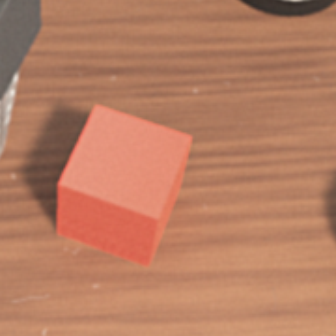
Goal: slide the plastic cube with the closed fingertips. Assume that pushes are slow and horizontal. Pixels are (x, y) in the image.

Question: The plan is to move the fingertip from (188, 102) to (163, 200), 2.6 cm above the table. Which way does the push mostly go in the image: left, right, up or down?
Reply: down

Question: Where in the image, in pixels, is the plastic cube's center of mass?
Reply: (122, 186)

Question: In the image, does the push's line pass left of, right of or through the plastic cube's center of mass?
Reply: Right of it

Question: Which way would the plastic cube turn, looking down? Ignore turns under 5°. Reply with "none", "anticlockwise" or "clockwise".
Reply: clockwise
